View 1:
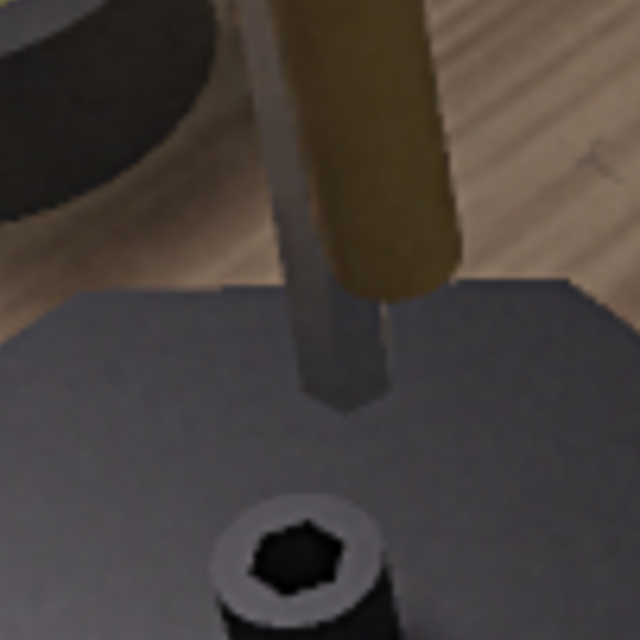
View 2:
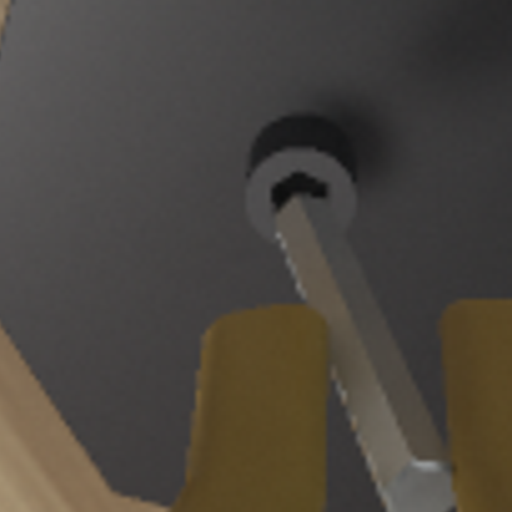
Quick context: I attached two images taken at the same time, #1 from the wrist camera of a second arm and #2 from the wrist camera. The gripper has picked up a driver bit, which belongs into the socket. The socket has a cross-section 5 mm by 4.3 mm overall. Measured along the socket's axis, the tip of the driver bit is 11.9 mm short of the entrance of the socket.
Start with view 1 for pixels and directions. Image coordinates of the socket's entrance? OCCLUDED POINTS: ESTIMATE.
(297, 558)
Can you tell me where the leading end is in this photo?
(347, 374)
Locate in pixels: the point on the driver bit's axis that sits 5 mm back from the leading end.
(339, 311)
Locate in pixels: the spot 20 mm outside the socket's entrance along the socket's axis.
(224, 259)
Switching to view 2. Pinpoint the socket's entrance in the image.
(300, 200)
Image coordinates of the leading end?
(304, 221)
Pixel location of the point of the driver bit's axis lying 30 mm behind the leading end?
(401, 445)
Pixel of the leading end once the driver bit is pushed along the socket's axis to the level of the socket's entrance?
(307, 149)
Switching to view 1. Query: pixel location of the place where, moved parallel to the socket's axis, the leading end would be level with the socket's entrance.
(383, 545)
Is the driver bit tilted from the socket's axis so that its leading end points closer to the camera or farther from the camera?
Farther
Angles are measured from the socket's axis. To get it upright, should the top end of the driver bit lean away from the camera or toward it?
away
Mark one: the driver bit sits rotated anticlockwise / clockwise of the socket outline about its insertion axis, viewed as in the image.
anticlockwise
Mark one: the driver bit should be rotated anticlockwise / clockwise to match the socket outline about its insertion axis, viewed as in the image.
clockwise
